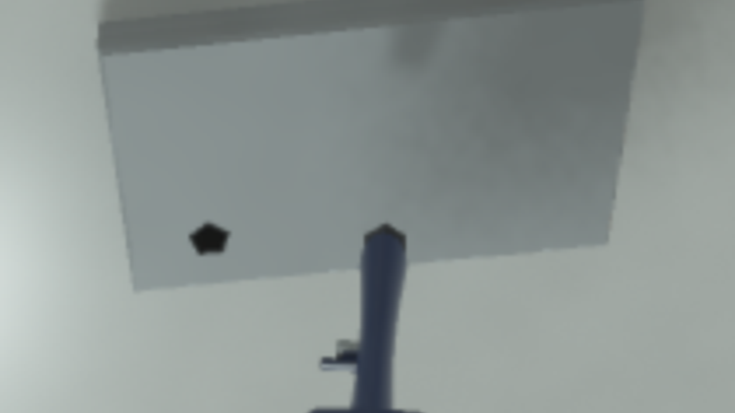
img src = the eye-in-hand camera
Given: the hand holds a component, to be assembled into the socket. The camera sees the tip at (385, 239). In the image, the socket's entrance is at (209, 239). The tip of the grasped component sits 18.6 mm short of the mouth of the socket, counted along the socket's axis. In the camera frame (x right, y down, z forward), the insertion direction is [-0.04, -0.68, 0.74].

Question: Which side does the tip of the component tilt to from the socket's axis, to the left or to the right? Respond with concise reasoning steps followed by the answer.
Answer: Tip at (385, 239)
30 mm back along its center line: (372, 402)
If it were straight, that would be at (429, 406)
The difference has a component of 56.0 px to the left
At about 9.55 px/mm, that's 56.0 / 9.55 = 5.9 mm
Its tail end leans asin(5.9 / 30) = 11° that way, so its tip points to the right
Final answer: Right
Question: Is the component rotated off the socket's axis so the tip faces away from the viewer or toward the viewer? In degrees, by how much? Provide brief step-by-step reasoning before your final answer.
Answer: If it were straight, the component would be seen about 37° from end-on
It's seen about 35° from end-on
Its tail end leans 37 - 35 = 2° toward the viewer, so its tip points away from the viewer
Final answer: 2 degrees away
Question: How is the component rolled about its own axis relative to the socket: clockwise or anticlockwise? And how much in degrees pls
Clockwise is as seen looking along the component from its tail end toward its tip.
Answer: Unclear from this view: somewhere between 20 degrees clockwise and 8 degrees anticlockwise. A closer look or another angle would help.
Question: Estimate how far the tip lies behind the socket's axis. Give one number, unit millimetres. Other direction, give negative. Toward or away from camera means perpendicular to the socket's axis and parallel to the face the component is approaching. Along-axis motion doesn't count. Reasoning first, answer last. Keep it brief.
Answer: Tip at (385, 239), socket at (209, 239)
Gap along the axis ≈ 18.6 mm
Pushed straight in, it lands at (363, 157)
Its miss has a component of 51.7 px toward the viewer
Scale that way ≈ 6.07 px/mm
Offset = 51.7 / 6.07 = 8.5 mm
Final answer: -8.5
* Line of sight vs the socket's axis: 36 degrees
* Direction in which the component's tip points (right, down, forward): [0.16, -0.66, 0.73]
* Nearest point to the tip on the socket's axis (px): (217, 324)
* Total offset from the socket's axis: 24.1 mm
